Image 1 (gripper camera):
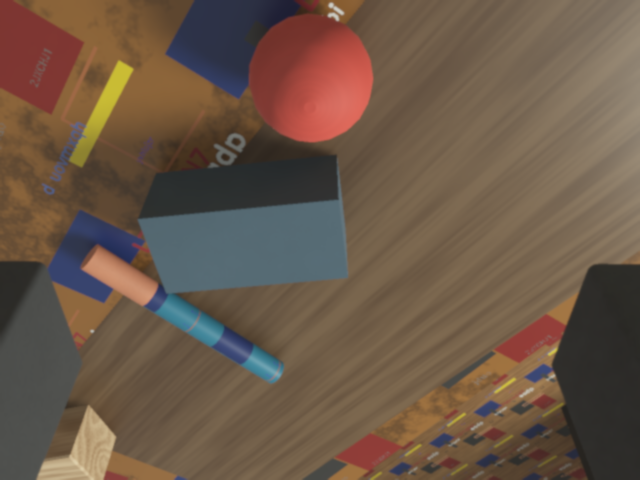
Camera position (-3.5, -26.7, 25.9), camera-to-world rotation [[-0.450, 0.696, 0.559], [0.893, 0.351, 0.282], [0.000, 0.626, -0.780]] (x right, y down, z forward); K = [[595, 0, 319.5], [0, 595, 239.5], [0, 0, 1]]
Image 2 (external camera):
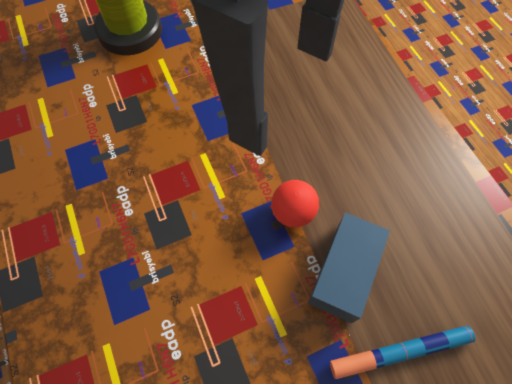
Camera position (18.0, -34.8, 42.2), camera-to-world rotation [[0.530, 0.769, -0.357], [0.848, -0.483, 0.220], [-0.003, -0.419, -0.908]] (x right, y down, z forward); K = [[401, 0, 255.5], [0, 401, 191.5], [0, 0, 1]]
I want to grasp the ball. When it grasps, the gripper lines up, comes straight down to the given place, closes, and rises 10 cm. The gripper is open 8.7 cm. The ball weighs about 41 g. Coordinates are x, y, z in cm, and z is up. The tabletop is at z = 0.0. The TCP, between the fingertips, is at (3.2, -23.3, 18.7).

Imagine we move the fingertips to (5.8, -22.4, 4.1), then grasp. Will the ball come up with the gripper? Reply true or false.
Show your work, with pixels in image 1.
Open fingertips: (198, 95) and (419, 96)
Their height above the table: 4.1 cm
Way in: clear.
The fingers overlap it by 1.0 cm from their tips.
They meet a corner or a slope.
That's too steep for friction to hold.
Answer: false

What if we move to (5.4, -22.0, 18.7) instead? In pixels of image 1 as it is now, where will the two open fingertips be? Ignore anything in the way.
(111, 406) and (544, 408)

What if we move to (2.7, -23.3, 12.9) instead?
(149, 131) and (505, 132)

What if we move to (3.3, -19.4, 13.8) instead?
(283, 230) and (621, 231)

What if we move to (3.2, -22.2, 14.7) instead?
(172, 205) and (548, 207)

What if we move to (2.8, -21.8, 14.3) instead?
(197, 189) and (567, 191)

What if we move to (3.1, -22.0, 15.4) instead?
(177, 223) and (568, 225)
